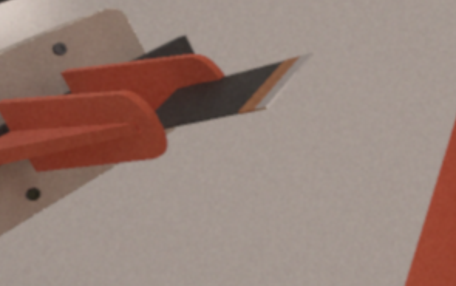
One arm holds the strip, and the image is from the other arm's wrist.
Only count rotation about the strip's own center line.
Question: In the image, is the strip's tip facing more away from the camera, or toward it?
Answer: Toward
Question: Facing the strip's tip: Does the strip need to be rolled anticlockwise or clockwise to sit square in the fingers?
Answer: Clockwise
